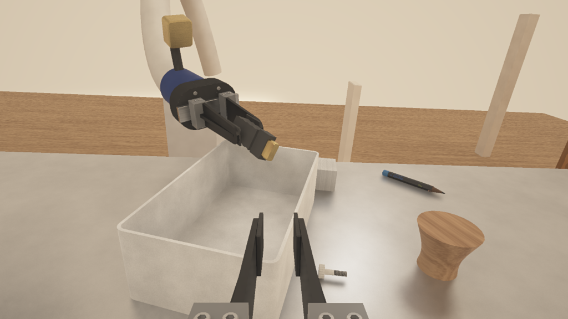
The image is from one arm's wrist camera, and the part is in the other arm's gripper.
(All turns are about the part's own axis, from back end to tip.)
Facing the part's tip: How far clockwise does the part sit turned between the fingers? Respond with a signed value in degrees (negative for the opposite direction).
31

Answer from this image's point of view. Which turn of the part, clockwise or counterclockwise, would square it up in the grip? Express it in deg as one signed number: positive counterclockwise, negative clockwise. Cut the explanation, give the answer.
31
